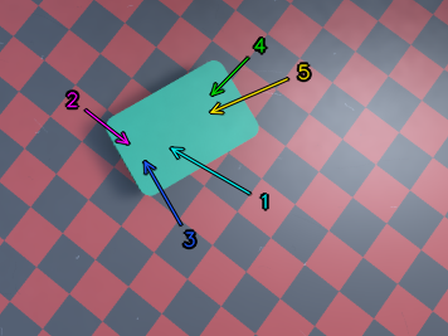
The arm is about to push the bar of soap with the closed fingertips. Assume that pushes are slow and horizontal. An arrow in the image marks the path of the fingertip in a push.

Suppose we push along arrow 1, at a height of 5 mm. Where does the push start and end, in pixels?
From [249, 193] to [171, 148]

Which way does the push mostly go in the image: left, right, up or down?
left

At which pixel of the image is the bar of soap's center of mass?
[179, 128]

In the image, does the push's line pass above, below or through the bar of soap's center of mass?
Below it

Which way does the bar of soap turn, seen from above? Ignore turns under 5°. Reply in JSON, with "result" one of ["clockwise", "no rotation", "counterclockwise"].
{"result": "clockwise"}
